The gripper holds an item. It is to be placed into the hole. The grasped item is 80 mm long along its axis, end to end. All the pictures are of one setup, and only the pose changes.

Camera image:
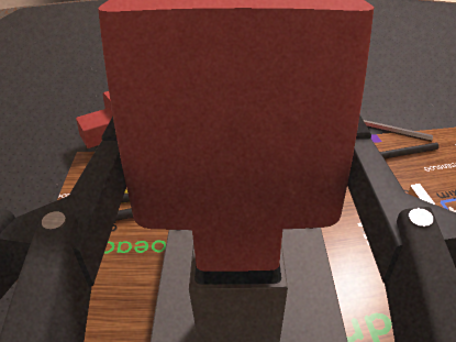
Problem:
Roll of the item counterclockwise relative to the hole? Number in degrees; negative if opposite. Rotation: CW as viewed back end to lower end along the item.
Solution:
0
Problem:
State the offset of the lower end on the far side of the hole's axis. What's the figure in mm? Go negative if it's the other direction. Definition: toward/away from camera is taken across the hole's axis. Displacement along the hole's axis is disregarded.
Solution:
0
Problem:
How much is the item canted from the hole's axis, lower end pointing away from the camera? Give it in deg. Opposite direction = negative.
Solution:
0
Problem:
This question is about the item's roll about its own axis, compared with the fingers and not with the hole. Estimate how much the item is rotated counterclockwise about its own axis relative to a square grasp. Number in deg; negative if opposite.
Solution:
0
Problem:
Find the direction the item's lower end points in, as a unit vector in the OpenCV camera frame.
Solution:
[-0.01, 0.89, 0.46]
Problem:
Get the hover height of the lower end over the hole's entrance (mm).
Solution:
5

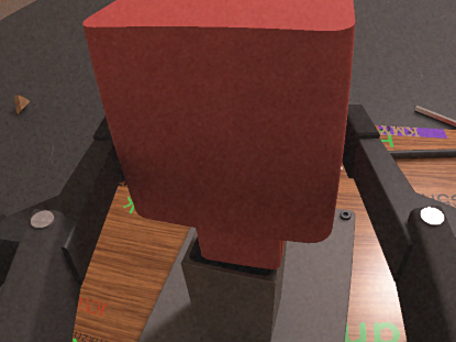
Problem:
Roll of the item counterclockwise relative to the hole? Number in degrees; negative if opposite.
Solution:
1
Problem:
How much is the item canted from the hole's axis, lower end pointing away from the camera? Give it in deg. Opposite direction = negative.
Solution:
-1
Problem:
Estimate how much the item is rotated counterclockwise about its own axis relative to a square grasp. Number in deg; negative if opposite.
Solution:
-14
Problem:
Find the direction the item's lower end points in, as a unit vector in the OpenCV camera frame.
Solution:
[0.05, 0.85, 0.53]
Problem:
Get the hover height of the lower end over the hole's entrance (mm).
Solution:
1

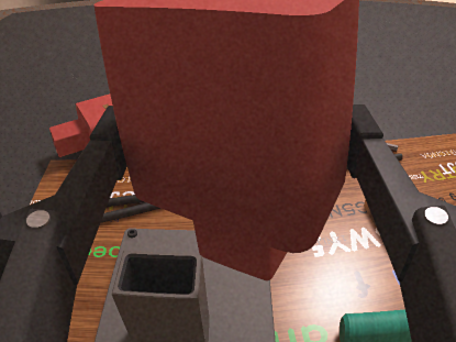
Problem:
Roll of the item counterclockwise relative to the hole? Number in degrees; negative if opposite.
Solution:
-29
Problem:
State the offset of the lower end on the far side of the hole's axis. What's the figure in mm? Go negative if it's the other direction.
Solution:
-9
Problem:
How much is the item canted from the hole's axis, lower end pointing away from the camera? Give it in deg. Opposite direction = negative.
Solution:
-1
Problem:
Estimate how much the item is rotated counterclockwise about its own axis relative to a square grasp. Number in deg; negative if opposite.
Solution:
-29
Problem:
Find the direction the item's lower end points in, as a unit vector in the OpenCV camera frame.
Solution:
[0.05, 0.89, 0.45]
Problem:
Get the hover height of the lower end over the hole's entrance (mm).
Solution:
17

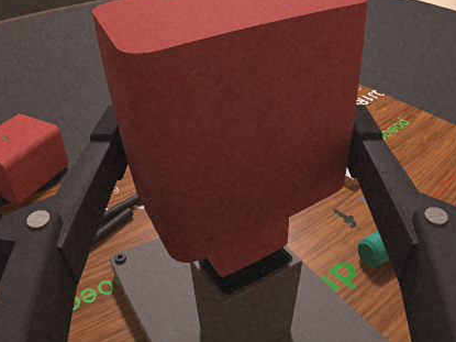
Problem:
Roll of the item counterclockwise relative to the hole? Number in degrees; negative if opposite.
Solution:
-3
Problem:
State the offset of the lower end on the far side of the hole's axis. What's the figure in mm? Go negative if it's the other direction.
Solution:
3
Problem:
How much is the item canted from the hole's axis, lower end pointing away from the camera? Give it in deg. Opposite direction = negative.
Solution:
5
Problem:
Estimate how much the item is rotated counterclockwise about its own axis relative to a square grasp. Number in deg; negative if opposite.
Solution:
29
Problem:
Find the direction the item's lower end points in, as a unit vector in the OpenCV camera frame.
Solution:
[0.03, 0.85, 0.53]
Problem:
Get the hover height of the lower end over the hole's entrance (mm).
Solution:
4
